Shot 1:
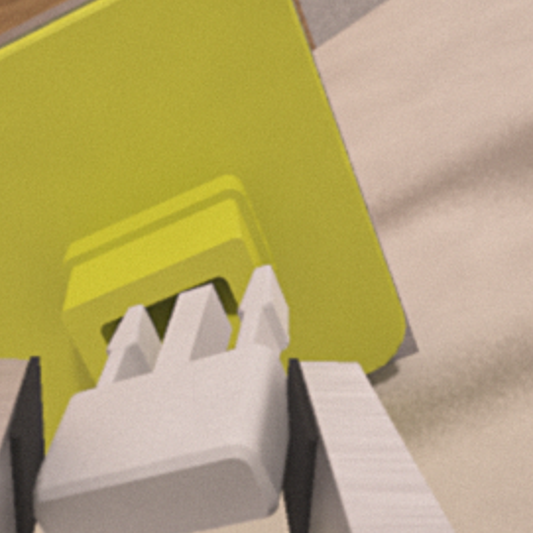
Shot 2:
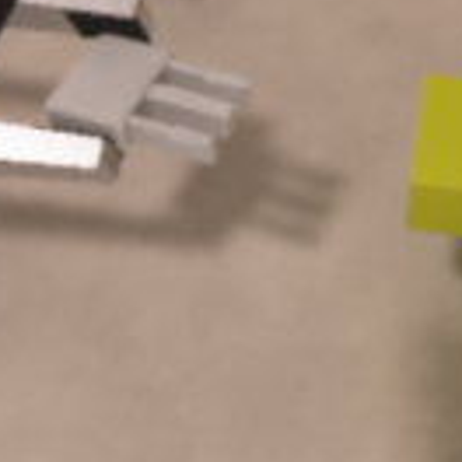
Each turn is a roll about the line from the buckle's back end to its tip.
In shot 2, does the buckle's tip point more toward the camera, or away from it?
Toward
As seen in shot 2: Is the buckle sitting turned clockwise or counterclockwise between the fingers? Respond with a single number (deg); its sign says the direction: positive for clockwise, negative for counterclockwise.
+25
